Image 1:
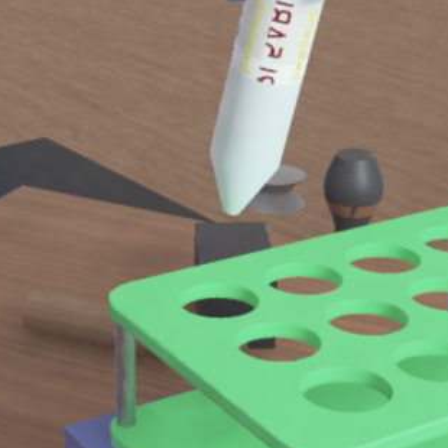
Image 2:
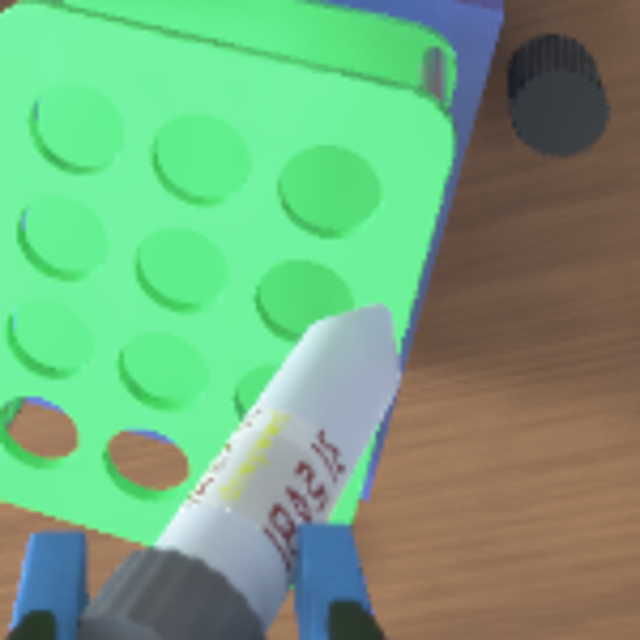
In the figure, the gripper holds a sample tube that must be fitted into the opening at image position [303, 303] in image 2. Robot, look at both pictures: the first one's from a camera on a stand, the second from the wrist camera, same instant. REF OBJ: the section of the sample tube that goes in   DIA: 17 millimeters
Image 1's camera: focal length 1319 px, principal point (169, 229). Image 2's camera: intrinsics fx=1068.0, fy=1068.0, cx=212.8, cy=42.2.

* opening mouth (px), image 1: (303, 278)
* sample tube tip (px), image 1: (231, 210)
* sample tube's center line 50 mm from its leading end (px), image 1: (277, 26)
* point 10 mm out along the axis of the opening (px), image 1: (305, 241)
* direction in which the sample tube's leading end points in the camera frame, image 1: [-0.18, 0.82, 0.54]
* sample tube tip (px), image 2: (380, 313)
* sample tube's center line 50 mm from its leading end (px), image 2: (259, 508)
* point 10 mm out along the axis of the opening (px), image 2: (296, 333)
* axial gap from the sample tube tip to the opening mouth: 16.2 mm
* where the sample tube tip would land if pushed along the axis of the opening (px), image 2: (386, 265)
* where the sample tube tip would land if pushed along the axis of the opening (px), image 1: (230, 270)
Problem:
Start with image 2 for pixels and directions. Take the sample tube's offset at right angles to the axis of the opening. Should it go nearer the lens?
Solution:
No
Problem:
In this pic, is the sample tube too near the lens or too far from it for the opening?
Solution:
Too near
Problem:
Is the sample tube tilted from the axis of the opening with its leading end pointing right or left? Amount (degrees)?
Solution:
right, 15°
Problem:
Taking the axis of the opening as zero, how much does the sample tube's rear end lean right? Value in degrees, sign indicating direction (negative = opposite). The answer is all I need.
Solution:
-15
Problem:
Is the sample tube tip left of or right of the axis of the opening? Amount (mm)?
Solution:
right, 14.1 mm
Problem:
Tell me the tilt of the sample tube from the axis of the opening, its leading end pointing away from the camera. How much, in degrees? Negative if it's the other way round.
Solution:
-3
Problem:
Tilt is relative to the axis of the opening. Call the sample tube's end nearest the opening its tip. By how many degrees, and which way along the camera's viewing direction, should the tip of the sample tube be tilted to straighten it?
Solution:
3° away from the camera
